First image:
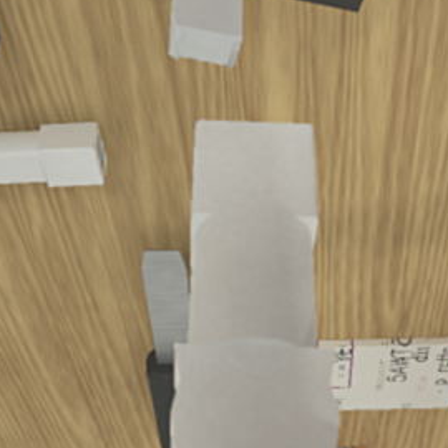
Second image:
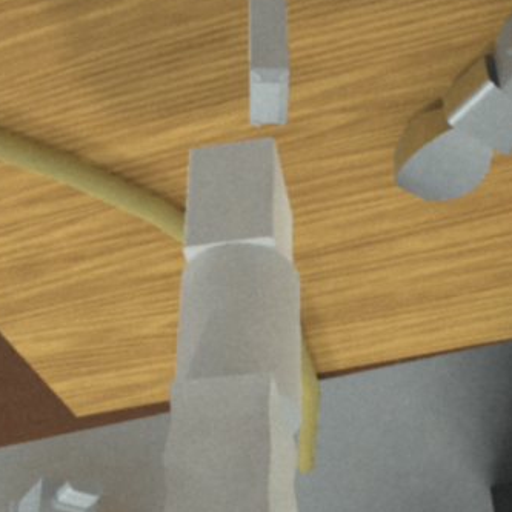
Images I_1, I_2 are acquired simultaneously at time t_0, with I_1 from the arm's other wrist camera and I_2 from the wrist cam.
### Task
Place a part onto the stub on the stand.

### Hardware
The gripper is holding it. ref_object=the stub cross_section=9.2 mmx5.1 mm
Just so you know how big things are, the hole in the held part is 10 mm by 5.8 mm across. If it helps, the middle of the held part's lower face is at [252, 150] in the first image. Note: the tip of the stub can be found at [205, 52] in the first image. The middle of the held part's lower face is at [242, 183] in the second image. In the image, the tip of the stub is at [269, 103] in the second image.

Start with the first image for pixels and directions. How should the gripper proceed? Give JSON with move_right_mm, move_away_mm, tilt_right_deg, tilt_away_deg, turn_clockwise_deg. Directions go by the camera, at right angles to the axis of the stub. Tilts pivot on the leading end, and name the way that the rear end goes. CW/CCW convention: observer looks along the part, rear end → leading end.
{"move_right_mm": -6.3, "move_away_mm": 2.3, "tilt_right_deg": 0, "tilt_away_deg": 1, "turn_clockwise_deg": 11}
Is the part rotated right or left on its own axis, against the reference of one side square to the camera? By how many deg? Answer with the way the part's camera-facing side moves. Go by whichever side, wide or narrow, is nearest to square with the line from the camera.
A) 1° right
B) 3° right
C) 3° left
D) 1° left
B
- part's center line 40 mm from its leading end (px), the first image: [252, 436]
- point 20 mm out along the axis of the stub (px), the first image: [201, 160]
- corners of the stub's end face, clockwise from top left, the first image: [176, 32], [240, 45], [232, 71], [170, 59]
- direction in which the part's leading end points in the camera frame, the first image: [0.01, -0.84, 0.55]
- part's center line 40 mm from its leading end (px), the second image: [235, 485]
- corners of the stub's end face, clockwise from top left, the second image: [252, 76], [287, 76], [285, 127], [252, 128]
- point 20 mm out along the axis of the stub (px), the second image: [272, 213]
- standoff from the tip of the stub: 20.5 mm
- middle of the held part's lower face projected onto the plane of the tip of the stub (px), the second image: [242, 68]
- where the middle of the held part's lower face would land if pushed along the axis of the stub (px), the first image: [252, 39]
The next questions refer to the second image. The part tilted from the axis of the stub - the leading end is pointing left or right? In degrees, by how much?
right, 1°
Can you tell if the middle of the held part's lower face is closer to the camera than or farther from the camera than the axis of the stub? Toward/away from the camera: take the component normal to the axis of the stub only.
closer
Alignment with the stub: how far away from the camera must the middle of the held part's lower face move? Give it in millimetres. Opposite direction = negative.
+5.8
